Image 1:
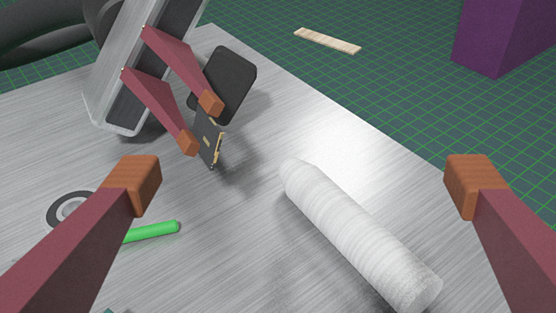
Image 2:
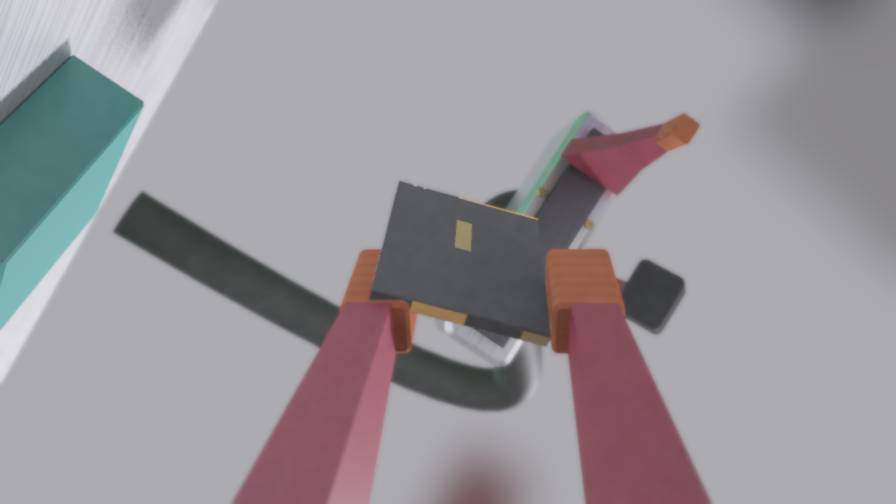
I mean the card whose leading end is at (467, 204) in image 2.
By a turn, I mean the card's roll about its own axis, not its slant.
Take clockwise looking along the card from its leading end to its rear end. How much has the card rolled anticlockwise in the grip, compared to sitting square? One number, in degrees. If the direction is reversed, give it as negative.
18
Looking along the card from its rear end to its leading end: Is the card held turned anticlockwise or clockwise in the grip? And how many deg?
Clockwise, 18°
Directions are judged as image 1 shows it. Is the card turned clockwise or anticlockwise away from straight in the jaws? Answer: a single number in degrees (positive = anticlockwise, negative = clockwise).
18
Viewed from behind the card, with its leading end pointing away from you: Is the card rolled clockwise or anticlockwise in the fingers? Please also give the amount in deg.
Clockwise, 18°
